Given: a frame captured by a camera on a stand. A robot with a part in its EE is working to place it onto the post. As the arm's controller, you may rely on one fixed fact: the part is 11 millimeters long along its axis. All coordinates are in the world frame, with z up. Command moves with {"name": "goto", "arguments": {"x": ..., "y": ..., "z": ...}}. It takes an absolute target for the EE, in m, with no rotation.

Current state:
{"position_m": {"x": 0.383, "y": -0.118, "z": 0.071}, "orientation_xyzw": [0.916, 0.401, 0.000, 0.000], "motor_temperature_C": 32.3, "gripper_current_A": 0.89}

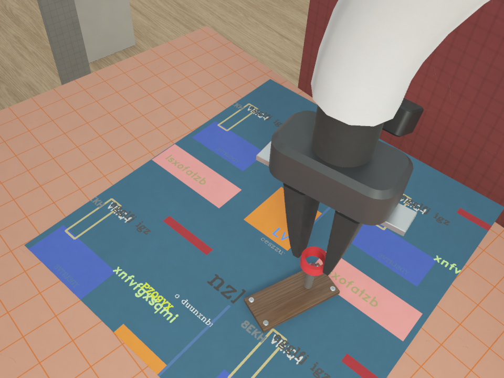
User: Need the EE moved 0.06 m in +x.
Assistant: {"name": "goto", "arguments": {"x": 0.443, "y": -0.118, "z": 0.071}}

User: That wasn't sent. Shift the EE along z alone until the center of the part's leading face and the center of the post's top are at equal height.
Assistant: {"name": "goto", "arguments": {"x": 0.383, "y": -0.118, "z": 0.068}}
